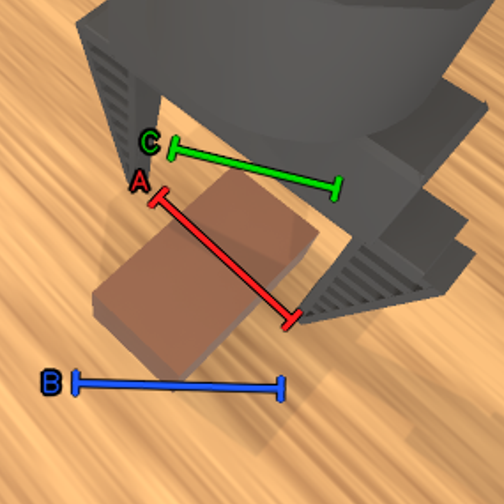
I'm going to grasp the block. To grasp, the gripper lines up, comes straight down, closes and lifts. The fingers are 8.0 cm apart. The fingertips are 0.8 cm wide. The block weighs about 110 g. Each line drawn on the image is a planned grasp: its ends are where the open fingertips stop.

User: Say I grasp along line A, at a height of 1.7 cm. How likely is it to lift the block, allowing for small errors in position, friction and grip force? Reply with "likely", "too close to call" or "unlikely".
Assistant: likely
